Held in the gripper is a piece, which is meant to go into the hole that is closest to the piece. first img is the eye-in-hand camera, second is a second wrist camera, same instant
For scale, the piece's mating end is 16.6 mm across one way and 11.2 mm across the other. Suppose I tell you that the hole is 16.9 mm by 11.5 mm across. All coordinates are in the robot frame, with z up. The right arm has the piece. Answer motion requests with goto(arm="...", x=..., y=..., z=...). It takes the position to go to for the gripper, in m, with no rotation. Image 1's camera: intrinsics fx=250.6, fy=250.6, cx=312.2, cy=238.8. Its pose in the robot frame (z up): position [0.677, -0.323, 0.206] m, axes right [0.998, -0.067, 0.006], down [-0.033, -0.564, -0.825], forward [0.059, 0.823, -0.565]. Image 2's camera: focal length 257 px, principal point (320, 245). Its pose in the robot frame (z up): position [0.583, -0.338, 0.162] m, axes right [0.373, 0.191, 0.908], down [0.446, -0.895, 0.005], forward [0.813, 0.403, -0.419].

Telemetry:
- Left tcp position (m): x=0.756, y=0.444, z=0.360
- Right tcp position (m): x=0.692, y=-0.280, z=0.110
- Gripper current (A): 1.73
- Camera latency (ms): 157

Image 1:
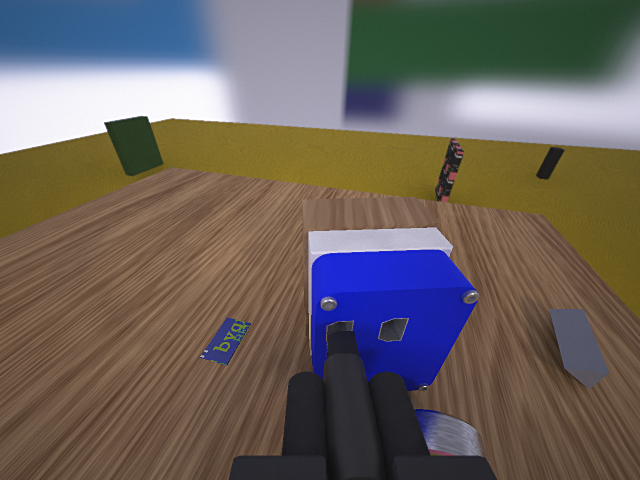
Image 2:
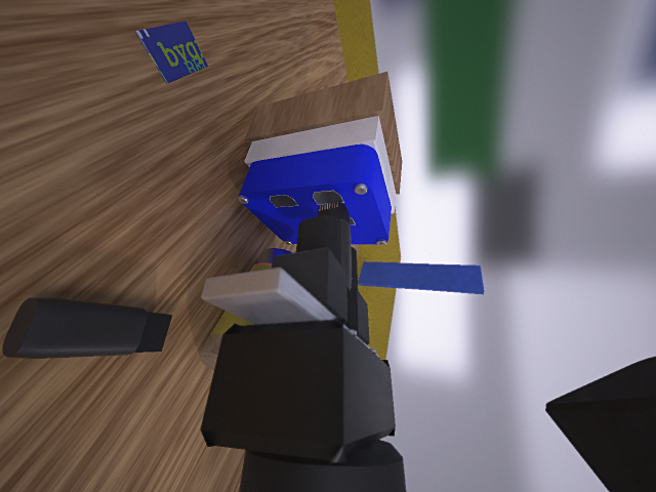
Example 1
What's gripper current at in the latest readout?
1.73 A
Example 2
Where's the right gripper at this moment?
x=0.692, y=-0.280, z=0.110
